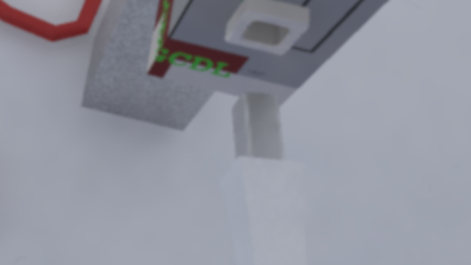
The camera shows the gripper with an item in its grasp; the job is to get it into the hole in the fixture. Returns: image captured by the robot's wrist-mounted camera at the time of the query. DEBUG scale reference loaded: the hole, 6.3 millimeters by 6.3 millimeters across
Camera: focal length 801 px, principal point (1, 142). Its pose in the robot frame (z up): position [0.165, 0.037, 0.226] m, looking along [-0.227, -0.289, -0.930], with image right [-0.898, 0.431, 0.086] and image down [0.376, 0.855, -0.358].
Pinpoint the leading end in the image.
(254, 102)
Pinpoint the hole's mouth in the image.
(265, 35)
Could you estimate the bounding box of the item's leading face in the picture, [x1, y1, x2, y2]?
[229, 90, 280, 113]
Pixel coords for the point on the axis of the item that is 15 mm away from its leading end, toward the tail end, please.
(263, 187)
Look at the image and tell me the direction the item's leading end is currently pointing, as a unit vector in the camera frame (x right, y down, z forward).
[0.06, -0.88, 0.47]
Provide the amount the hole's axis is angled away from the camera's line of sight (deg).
58
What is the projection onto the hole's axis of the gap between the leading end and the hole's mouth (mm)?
10.6
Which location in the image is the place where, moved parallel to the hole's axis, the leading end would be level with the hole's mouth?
(260, 45)
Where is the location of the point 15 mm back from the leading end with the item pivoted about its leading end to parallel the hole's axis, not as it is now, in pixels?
(244, 189)
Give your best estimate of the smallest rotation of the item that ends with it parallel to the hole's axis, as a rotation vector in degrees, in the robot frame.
[-5, 4, -8]
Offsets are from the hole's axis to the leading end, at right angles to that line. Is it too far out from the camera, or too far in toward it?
Too far out from the camera, 3.4 mm.
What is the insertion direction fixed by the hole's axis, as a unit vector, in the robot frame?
[-0.62, -0.79, 0.00]
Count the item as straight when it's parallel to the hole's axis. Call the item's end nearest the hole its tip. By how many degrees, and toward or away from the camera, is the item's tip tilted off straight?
4 degrees, away from the camera.
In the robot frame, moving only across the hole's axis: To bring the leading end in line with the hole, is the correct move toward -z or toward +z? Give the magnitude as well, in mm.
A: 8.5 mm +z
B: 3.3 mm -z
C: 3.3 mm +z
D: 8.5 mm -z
C
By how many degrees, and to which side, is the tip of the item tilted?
10° to the left
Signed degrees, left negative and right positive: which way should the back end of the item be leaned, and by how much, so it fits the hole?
-10°
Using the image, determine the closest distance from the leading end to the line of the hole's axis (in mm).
3.4
